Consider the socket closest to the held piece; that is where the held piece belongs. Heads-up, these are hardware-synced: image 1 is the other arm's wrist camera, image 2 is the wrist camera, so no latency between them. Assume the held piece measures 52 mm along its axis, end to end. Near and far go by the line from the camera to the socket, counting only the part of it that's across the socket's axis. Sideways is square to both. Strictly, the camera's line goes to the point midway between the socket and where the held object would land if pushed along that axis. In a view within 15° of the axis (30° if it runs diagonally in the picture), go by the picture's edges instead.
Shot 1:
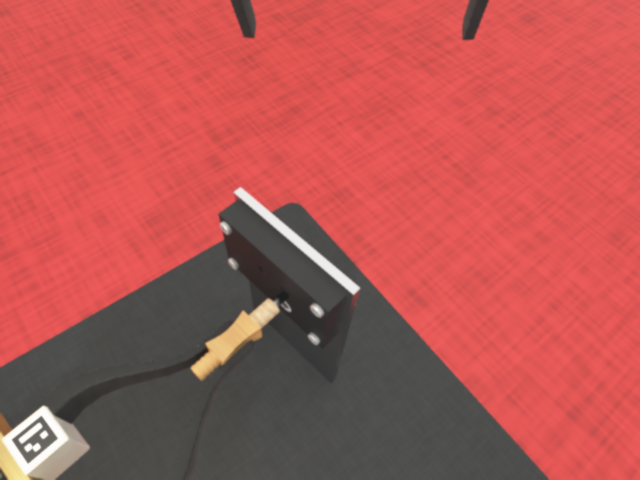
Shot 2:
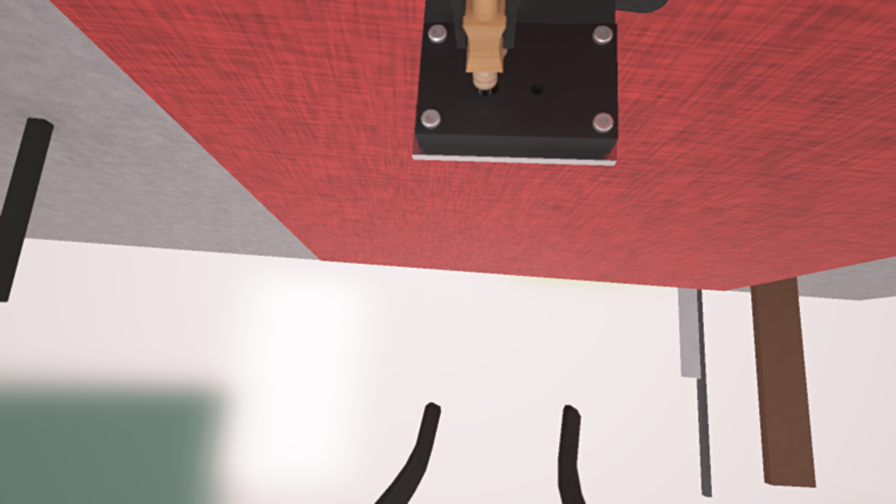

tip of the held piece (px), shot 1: [286, 294]
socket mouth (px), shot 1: [284, 290]
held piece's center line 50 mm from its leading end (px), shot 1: [200, 370]
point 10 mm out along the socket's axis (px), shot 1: [268, 304]
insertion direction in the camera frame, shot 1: [0.69, -0.60, 0.42]
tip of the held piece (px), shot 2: [485, 91]
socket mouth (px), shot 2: [492, 88]
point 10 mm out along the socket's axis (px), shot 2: [493, 71]
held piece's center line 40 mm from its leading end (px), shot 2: [485, 13]
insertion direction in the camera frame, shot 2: [0.07, 0.22, 0.97]
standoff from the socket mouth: 1.4 mm
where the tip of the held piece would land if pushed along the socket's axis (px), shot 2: [485, 93]
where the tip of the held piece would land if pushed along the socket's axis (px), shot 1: [288, 292]

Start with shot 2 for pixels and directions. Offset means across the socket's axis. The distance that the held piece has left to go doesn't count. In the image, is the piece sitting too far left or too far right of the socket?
Left

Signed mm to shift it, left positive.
-2.8 mm

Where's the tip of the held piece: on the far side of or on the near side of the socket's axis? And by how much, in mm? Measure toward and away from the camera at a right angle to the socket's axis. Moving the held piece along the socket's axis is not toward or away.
near side, 2.3 mm

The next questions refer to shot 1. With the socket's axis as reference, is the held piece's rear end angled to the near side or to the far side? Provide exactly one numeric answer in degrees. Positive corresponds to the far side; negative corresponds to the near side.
0

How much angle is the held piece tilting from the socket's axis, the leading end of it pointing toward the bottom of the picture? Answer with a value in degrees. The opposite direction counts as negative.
0

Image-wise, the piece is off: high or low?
Low

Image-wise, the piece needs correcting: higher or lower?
Higher
